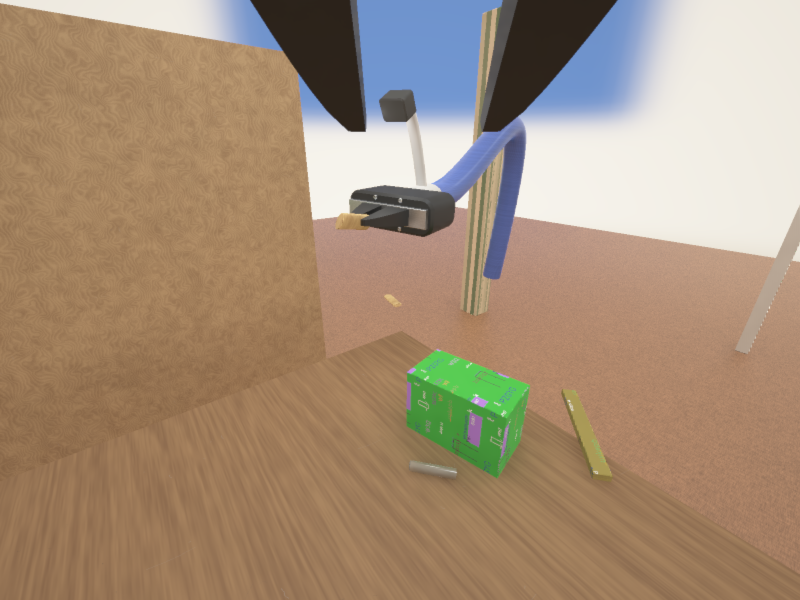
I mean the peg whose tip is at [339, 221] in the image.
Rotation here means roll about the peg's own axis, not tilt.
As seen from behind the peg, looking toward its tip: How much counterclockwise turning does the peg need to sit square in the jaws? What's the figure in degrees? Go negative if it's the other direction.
-21.4
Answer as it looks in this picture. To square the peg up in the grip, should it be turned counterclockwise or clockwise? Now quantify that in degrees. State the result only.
counterclockwise, 21.4°
